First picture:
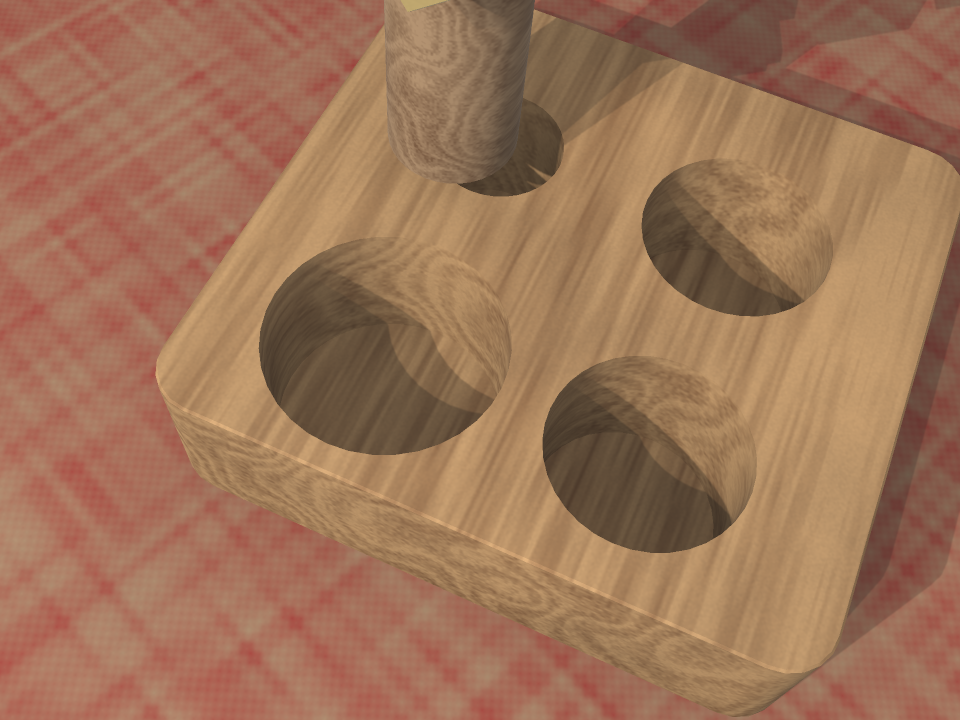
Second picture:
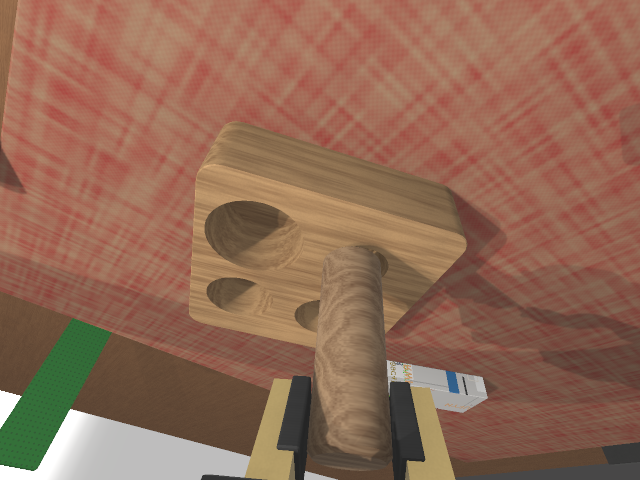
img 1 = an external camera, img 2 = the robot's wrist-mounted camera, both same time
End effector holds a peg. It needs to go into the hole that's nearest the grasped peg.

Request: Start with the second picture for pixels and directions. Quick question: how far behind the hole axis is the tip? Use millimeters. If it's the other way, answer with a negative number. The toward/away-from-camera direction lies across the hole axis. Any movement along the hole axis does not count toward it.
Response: -10
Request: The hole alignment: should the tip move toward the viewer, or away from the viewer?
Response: away
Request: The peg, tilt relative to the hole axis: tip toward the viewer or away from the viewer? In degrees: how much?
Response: 0 degrees
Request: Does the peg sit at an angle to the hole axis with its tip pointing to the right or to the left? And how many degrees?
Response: 0 degrees
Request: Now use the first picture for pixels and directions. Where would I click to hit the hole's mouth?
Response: [498, 143]
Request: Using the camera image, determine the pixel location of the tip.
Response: [452, 137]
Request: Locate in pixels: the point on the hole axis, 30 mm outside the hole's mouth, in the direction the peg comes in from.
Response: [507, 48]
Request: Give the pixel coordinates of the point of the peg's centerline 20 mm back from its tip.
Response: [455, 74]
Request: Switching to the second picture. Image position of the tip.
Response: [351, 262]
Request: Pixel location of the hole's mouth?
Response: [359, 266]
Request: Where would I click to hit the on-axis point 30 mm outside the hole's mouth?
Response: [360, 315]
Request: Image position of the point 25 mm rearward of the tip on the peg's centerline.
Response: [351, 304]
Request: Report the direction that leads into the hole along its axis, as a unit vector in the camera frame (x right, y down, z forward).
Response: [0.09, -0.71, 0.69]
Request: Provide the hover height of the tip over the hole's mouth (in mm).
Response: 6
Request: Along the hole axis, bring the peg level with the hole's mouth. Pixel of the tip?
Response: [351, 254]
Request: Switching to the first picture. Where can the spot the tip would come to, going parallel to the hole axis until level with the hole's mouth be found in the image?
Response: [451, 154]
